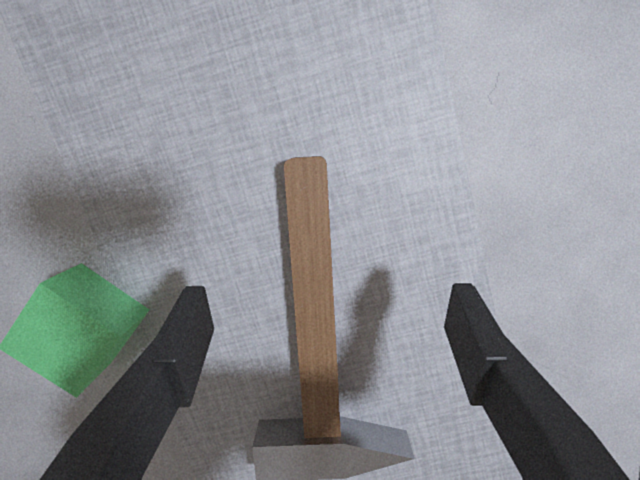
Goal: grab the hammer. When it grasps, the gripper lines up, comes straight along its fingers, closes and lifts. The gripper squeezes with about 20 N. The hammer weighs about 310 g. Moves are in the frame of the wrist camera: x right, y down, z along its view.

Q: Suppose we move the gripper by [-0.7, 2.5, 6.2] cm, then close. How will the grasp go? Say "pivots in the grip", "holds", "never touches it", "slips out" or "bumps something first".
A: holds

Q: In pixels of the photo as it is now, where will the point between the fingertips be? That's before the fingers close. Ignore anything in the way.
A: [312, 334]

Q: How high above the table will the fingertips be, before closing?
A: 0.9 cm

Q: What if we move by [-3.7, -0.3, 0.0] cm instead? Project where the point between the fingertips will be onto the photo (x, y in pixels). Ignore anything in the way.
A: [233, 299]

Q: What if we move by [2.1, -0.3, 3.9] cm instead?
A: [368, 287]

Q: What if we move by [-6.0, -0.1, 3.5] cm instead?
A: [201, 293]

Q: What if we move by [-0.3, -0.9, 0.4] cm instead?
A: [321, 283]

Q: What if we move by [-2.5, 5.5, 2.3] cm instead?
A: [272, 420]

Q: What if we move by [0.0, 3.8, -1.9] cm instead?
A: [329, 426]

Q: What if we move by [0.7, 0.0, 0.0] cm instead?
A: [346, 306]

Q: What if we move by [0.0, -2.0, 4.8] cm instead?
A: [326, 253]
